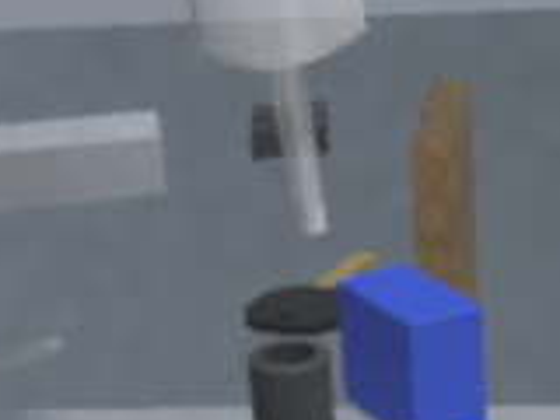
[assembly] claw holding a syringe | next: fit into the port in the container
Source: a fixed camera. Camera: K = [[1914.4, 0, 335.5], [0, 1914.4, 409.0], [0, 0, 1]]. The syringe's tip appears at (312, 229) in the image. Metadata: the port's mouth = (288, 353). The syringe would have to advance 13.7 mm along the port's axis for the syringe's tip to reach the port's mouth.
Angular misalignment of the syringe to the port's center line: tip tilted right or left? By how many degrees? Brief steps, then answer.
Tip at (312, 229)
20 mm back along its center line: (286, 72)
If it were straight, that would be at (300, 69)
The difference has a component of 13.7 px left
At about 8.41 px/mm, that's 13.7 / 8.41 = 1.6 mm
Its upper end leans asin(1.6 / 20) = 5° that way, so its tip points right
Answer: 5° right
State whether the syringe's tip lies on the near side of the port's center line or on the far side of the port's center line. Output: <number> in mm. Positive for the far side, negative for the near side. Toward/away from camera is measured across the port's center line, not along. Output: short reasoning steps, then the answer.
Tip at (312, 229), port at (288, 353)
Gap along the axis ≈ 13.7 mm
Pushed straight in, it lands at (320, 333)
Its miss has a component of 17.9 px to the far side
Scale that way ≈ 2.97 px/mm
Offset = 17.9 / 2.97 = 6.0 mm
Answer: 6.0
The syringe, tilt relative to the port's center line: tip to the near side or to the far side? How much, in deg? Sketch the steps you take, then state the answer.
If it were straight, the syringe would be seen about 72° from end-on
It's seen about 70° from end-on
Its upper end leans 72 - 70 = 2° to the near side, so its tip points to the far side
Answer: 2° to the far side
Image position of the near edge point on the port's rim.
(289, 363)
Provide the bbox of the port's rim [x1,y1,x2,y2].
[261, 343, 315, 364]
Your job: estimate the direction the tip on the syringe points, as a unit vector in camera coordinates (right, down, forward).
[0.15, 0.89, 0.42]
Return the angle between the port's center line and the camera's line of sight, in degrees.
68
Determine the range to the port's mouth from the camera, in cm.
23.6 cm
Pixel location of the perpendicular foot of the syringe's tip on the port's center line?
(279, 248)
